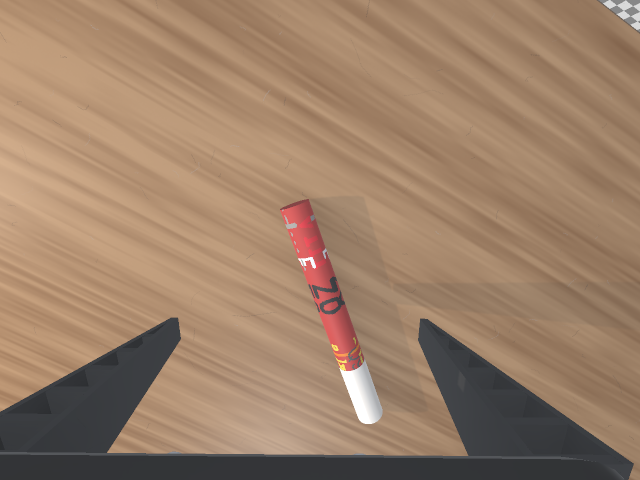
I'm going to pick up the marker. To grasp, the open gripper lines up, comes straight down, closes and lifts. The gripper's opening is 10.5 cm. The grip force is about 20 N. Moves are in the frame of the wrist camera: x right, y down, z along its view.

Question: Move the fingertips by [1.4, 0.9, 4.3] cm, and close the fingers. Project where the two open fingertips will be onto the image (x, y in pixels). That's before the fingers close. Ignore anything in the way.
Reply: [238, 322] and [419, 323]

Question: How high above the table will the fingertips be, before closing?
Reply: 0.7 cm

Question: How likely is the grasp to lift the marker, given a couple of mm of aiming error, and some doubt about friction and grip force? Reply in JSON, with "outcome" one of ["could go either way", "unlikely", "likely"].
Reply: {"outcome": "could go either way"}
